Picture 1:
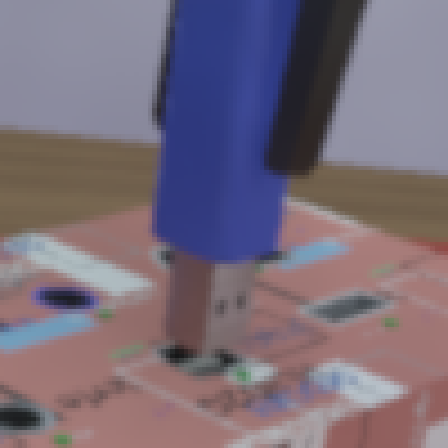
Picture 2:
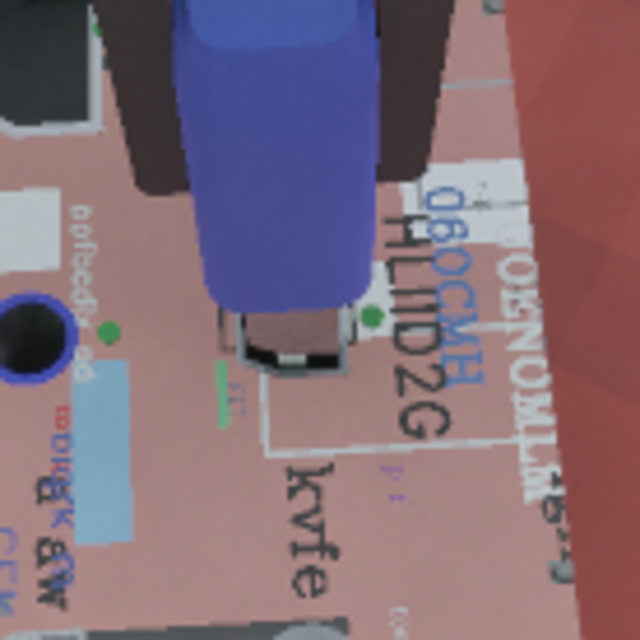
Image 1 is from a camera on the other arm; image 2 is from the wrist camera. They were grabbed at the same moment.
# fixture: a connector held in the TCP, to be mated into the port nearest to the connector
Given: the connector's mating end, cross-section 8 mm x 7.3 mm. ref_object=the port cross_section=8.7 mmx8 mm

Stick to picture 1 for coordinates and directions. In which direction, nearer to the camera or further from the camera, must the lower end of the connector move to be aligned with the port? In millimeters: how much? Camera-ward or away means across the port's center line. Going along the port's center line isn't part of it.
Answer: Further, 0.1 mm

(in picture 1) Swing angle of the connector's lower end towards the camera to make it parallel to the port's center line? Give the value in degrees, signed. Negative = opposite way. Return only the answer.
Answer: 0
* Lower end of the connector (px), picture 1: (201, 339)
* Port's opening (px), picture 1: (198, 357)
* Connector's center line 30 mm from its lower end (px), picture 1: (233, 92)
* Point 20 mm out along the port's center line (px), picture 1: (219, 195)
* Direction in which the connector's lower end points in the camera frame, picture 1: [-0.12, 0.94, 0.31]
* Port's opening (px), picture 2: (290, 322)
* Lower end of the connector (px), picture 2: (290, 310)
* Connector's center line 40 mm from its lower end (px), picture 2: (275, 47)
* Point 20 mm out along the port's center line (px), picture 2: (283, 210)
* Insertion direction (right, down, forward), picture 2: [0.06, 0.44, 0.89]
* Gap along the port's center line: 2.3 mm
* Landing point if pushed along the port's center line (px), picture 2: (291, 322)
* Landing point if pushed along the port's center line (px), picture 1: (198, 357)

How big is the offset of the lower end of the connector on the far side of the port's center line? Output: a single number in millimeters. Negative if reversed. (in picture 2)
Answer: 0.0
